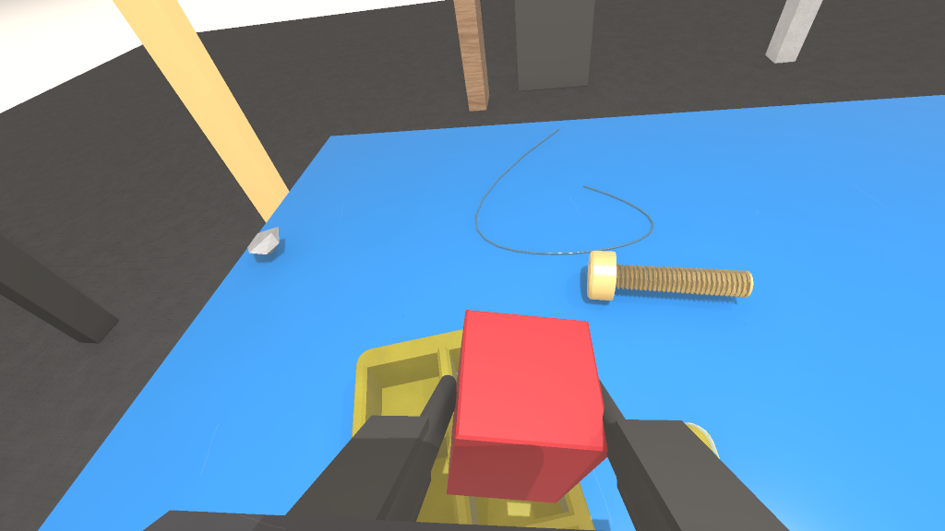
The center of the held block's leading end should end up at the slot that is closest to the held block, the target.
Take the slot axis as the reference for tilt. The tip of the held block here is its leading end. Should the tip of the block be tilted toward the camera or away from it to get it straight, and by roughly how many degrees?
Toward the camera, 2°
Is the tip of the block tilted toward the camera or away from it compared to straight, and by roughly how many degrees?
Away from the camera, 2°
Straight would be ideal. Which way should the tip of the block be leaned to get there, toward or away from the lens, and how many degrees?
Toward the lens, 2°
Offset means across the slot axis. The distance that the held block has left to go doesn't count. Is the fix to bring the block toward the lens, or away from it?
Toward the lens, 1 mm.
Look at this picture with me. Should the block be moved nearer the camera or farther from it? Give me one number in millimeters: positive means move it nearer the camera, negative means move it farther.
+1 mm
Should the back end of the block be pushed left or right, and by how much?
Left, 12°
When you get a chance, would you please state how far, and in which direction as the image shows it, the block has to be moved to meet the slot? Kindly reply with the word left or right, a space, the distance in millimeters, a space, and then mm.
right 1 mm
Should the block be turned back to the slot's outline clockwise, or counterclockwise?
counterclockwise
